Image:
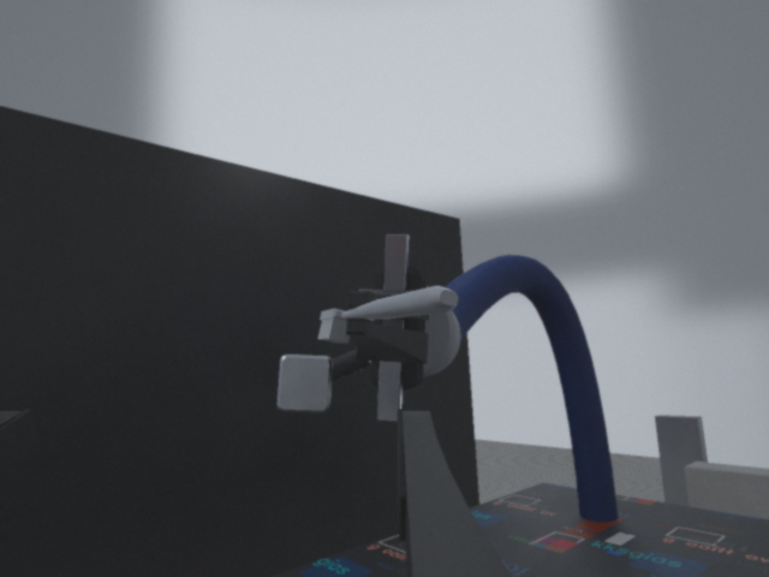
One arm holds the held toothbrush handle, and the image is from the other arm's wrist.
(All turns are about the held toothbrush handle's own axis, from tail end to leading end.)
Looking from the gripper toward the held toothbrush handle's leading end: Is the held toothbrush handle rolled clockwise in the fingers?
No
